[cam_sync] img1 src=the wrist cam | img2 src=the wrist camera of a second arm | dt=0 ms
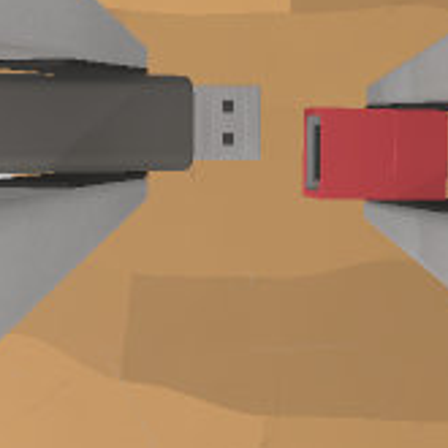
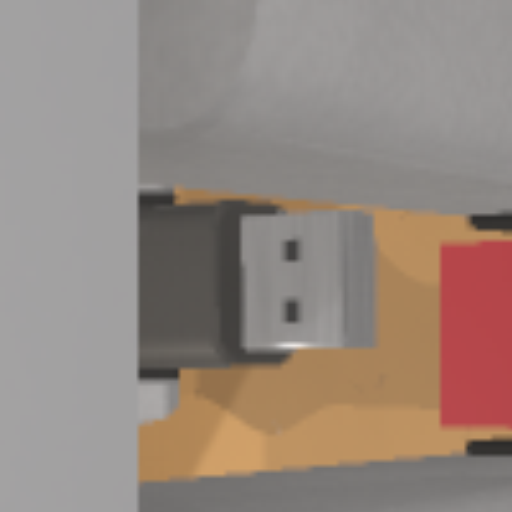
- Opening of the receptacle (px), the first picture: (313, 152)
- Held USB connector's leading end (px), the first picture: (256, 122)
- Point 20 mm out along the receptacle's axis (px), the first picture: (201, 151)
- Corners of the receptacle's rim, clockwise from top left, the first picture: (307, 115), (321, 115), (319, 191), (305, 189)
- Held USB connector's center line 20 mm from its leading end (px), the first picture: (137, 123)
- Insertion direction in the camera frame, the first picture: [0.95, 0.02, 0.31]
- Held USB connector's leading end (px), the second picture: (359, 278)
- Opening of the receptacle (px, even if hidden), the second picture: (468, 334)
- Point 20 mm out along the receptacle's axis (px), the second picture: (285, 334)
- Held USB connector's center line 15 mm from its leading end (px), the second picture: (235, 285)
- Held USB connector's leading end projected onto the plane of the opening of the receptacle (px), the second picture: (461, 277)
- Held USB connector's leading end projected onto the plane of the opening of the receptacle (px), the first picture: (316, 124)
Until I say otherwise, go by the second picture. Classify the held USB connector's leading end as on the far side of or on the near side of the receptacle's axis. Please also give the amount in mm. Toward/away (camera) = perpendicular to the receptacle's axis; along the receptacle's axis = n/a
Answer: 0.8 mm to the near side
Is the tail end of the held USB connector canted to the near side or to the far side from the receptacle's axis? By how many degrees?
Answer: 3° to the far side
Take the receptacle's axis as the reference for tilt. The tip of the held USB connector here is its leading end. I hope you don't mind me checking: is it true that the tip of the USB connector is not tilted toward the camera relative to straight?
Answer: No
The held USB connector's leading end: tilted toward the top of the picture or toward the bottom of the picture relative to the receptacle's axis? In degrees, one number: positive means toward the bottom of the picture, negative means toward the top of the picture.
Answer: -1
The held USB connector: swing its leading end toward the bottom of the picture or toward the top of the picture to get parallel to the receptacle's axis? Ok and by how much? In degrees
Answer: 1° down
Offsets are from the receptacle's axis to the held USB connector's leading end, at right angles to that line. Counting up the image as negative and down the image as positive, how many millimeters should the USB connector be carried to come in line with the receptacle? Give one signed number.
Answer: +4.9 mm
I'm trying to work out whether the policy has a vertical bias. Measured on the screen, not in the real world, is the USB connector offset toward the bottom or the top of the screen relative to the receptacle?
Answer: Top
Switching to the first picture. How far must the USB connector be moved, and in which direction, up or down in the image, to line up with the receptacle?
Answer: 4.8 mm down
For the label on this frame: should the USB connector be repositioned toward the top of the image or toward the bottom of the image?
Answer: Bottom
